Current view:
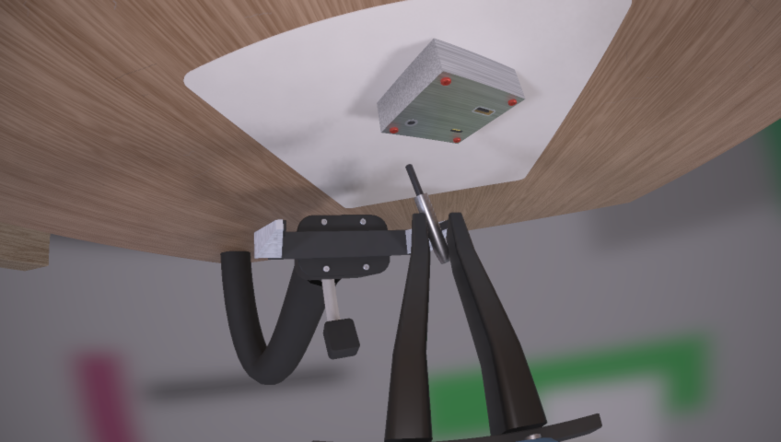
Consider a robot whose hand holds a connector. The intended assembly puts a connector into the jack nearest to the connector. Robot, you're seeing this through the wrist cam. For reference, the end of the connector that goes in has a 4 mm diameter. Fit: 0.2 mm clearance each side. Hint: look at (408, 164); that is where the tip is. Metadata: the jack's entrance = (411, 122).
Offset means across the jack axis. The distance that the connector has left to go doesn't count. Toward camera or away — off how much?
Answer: 1.9 mm away from the camera.

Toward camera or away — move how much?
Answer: 1.9 mm toward the camera.

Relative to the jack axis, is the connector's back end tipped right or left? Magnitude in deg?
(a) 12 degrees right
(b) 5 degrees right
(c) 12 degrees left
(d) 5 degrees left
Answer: a

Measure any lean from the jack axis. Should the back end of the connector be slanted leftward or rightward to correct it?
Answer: It should be slanted leftward.

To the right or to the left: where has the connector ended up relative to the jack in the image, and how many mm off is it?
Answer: To the left, 5.4 mm

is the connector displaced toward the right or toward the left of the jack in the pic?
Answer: toward the left

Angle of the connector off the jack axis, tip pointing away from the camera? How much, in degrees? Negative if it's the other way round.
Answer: -6

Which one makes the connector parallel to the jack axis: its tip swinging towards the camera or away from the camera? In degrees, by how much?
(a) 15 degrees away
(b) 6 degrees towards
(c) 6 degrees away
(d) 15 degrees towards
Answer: c

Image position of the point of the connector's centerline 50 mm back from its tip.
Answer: (442, 253)

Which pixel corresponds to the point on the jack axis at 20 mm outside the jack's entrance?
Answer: (417, 155)

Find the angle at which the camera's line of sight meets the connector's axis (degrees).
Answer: 75 degrees

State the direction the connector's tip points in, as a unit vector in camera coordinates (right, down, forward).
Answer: [-0.34, -0.93, 0.12]

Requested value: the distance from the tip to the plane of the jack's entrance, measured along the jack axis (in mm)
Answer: 23.9 mm

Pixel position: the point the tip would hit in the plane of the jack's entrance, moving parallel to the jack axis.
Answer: (401, 125)

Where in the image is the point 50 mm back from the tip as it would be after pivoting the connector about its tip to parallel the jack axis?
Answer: (422, 258)
